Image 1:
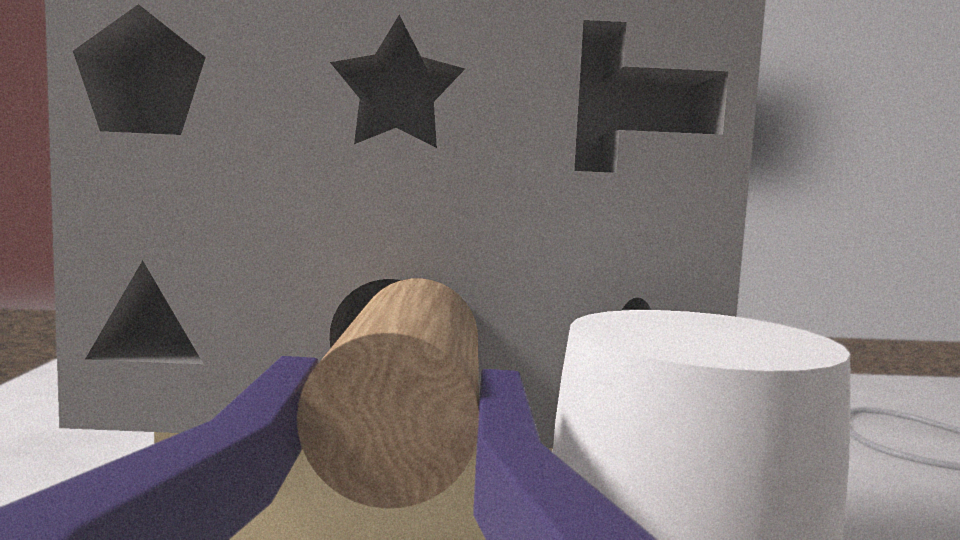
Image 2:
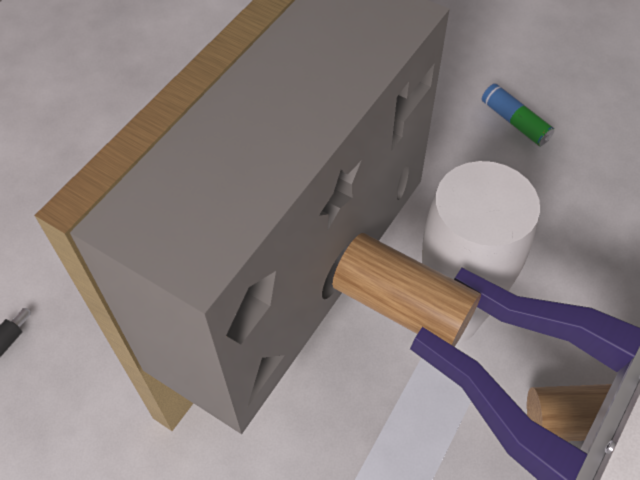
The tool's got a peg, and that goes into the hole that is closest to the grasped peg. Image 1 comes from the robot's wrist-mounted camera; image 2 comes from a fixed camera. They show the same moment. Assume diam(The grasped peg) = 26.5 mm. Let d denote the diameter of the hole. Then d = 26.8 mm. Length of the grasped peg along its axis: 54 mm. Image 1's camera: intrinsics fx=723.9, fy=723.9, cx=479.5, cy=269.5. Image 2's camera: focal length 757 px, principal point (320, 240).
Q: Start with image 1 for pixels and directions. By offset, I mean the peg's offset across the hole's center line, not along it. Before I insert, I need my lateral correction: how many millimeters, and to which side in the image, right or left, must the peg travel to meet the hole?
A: 6 mm, left

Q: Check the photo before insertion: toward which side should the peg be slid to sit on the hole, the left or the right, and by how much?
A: The left, 6 mm
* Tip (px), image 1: (417, 337)
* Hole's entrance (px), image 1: (389, 338)
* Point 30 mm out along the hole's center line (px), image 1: (370, 376)
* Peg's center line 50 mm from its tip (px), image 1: (391, 412)
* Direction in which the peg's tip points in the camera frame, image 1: [-0.01, -0.13, 0.99]
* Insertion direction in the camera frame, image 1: [-0.01, -0.13, 0.99]
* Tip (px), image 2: (349, 260)
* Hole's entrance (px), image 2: (339, 271)
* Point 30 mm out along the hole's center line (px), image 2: (401, 305)
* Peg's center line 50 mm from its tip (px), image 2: (455, 317)
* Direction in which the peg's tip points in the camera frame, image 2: [-0.84, -0.45, 0.30]
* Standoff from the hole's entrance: 1 mm
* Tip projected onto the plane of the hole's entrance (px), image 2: (346, 259)
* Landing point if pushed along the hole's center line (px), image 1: (418, 336)

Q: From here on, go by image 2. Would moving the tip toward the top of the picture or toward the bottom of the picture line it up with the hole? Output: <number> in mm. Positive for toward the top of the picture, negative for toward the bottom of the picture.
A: -6
